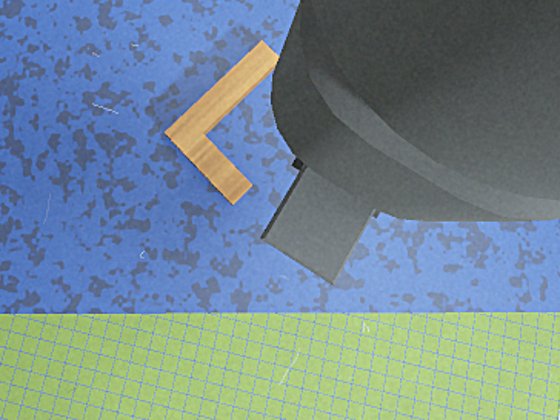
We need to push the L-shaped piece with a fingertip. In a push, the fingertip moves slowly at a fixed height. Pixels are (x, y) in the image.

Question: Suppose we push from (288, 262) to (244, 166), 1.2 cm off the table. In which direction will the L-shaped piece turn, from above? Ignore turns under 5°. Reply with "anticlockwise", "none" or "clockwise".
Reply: none
